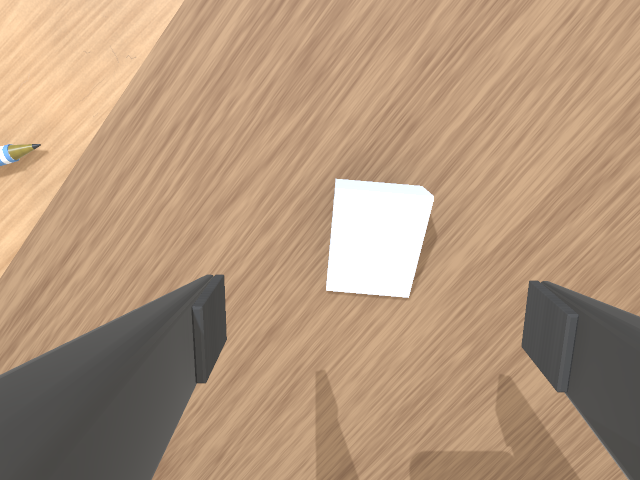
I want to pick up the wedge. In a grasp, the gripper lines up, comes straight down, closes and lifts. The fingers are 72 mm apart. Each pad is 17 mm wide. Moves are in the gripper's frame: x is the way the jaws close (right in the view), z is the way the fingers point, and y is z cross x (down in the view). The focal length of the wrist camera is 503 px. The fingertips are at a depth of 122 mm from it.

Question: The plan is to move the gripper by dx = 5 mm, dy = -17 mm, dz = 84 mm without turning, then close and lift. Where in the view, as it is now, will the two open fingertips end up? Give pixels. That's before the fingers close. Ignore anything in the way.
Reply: (281, 187) and (463, 190)

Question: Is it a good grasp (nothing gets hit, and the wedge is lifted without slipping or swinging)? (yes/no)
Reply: yes

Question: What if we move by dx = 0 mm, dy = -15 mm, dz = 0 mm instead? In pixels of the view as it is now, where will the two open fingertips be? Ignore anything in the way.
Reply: (223, 250) and (531, 255)

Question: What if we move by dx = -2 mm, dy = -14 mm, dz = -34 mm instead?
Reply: (169, 304) and (594, 313)

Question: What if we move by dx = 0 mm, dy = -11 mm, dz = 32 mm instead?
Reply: (247, 233) and (489, 237)

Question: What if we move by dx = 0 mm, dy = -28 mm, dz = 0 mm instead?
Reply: (221, 192) and (538, 197)

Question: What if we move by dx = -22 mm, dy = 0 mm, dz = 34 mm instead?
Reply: (180, 264) and (413, 268)

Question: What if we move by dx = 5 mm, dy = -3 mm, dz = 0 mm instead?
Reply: (244, 295) and (545, 301)

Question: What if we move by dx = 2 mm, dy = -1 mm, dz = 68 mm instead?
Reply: (270, 237) and (464, 240)
